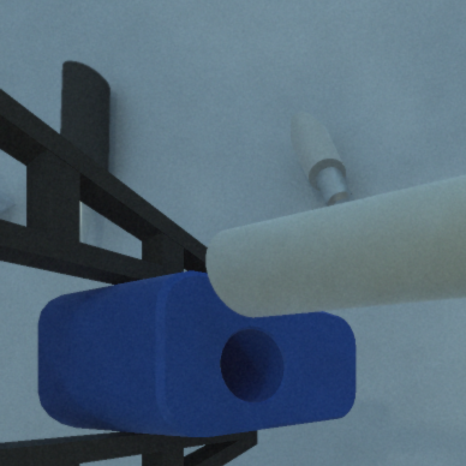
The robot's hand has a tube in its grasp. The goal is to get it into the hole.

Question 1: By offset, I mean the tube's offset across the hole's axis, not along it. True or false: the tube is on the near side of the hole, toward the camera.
True
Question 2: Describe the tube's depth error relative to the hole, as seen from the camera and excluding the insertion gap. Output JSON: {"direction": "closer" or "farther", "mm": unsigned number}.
{"direction": "closer", "mm": 5.7}
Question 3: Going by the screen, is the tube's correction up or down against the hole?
The correction is down on the screen.
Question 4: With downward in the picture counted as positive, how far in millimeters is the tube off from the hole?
-11.3 mm
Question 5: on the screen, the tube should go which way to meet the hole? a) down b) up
a
